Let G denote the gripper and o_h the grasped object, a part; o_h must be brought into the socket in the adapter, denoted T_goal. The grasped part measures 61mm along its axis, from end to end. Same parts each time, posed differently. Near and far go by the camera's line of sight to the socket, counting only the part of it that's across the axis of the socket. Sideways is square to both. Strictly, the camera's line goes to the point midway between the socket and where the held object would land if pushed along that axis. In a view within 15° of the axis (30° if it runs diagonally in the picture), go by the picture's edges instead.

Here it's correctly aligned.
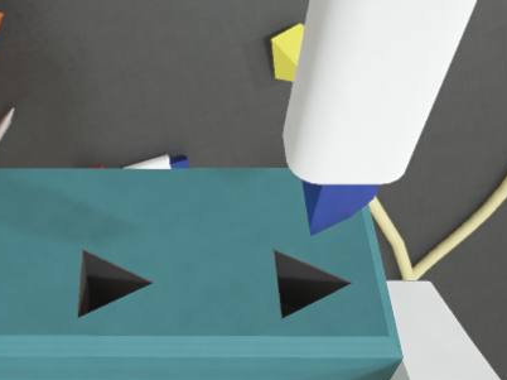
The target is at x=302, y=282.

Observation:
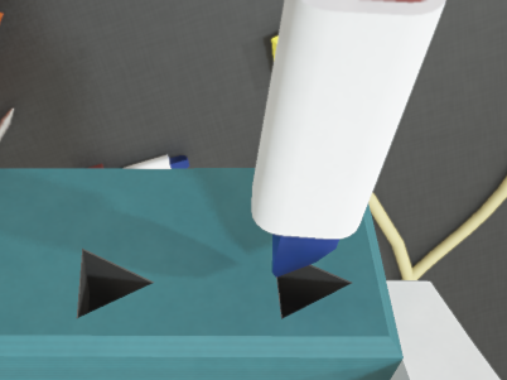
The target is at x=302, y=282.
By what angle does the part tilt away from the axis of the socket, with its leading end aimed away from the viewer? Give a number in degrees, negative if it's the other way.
0
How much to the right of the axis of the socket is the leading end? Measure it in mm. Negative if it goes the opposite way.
-2.1
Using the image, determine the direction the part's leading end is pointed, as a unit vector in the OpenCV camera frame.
[0.01, 0.55, 0.83]

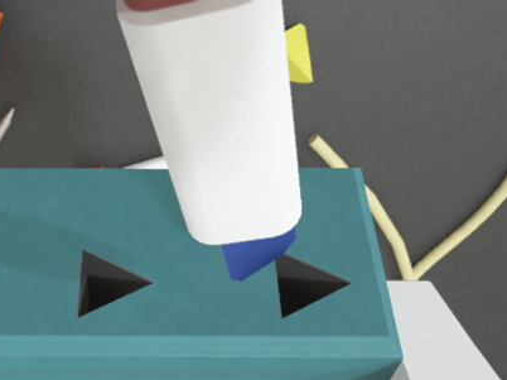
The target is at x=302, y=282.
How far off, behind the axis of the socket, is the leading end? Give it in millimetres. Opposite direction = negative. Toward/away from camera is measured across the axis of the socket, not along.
-4.3
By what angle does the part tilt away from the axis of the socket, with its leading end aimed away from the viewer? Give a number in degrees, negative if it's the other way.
6
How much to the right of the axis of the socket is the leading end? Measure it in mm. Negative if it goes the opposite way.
-5.9
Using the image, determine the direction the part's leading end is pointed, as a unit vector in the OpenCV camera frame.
[0.26, 0.51, 0.82]

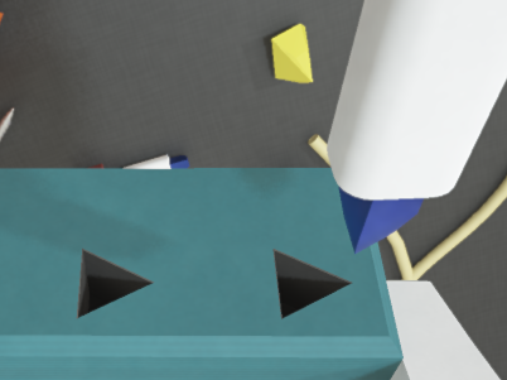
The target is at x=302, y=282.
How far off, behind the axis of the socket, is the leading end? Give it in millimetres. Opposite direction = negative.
-0.7
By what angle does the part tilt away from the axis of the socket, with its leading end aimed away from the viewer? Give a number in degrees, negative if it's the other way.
-2
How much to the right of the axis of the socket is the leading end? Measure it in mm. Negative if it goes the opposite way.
4.5
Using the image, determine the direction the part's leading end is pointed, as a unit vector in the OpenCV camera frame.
[0.02, 0.59, 0.81]

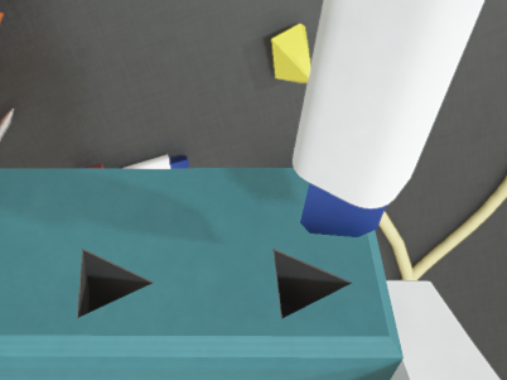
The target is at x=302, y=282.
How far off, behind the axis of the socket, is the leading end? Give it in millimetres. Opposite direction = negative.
3.2
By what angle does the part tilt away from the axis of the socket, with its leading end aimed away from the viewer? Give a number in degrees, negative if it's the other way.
2
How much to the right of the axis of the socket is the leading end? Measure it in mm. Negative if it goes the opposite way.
1.4
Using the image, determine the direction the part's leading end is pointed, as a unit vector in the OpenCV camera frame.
[0.05, 0.52, 0.85]

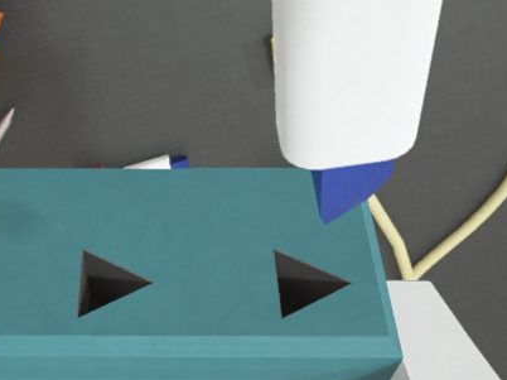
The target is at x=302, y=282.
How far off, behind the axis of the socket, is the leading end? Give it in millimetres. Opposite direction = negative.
-2.5
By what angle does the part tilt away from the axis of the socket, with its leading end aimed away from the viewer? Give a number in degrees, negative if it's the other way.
4
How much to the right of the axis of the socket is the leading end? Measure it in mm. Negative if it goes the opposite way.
1.0
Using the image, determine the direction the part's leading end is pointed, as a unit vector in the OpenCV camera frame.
[0.19, 0.54, 0.82]

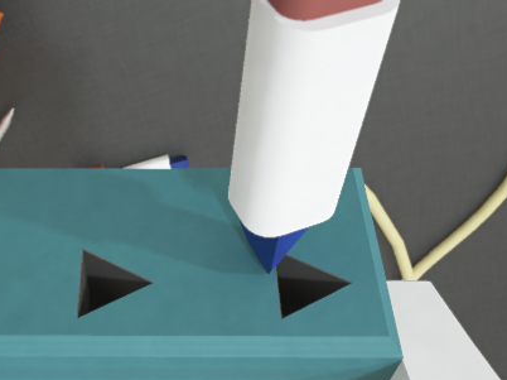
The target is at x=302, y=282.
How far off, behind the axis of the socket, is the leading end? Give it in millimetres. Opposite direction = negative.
2.7
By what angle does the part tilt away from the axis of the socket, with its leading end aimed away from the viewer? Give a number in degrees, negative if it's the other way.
-1
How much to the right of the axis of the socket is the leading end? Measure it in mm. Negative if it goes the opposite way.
-4.6
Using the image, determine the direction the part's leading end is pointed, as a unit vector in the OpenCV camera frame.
[0.02, 0.57, 0.82]

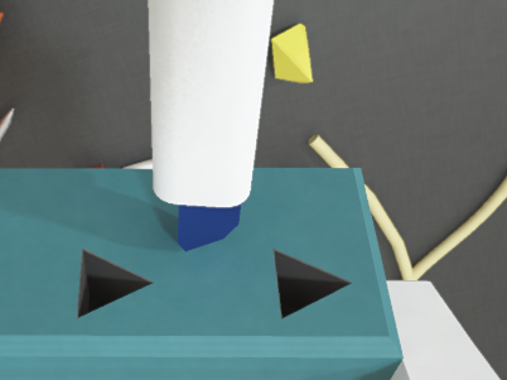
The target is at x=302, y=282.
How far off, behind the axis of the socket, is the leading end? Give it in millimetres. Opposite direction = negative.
3.9
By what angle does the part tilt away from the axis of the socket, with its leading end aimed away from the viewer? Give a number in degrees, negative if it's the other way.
-4
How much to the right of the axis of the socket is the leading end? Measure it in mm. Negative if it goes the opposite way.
-13.2
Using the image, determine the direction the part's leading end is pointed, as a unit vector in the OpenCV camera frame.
[0.03, 0.61, 0.79]
